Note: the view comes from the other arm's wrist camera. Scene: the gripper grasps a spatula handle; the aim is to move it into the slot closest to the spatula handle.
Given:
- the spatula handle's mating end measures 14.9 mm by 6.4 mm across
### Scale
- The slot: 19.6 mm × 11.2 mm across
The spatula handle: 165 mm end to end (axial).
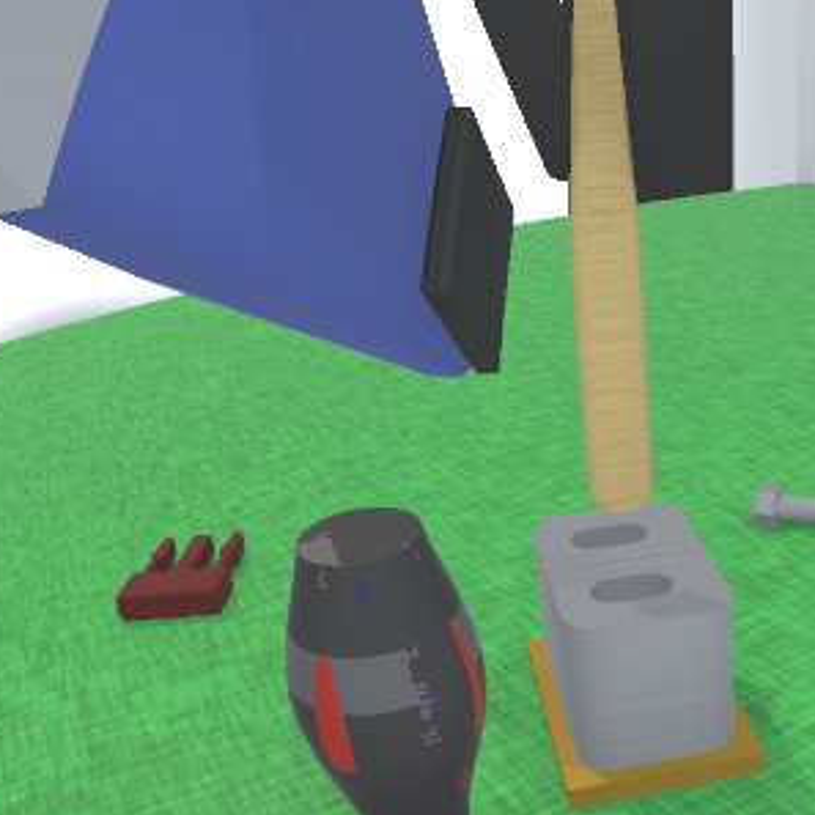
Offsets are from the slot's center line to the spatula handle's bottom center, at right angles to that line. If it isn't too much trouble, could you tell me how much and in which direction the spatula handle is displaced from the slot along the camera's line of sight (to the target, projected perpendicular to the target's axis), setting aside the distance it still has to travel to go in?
3.4 mm away from the camera
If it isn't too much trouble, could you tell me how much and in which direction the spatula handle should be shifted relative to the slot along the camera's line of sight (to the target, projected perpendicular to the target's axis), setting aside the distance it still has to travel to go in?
3.4 mm toward the camera
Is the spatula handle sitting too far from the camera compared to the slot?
Yes
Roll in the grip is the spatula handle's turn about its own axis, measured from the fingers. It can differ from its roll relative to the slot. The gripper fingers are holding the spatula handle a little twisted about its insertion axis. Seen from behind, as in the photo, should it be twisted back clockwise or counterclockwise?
Clockwise
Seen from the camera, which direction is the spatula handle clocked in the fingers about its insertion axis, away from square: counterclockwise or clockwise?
counterclockwise
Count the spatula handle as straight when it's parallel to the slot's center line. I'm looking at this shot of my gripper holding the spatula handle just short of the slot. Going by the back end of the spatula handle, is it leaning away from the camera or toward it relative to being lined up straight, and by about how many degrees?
Away from the camera, 5°
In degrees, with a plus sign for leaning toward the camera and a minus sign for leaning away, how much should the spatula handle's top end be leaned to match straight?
+5°
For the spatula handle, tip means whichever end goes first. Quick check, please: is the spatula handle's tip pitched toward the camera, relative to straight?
Yes
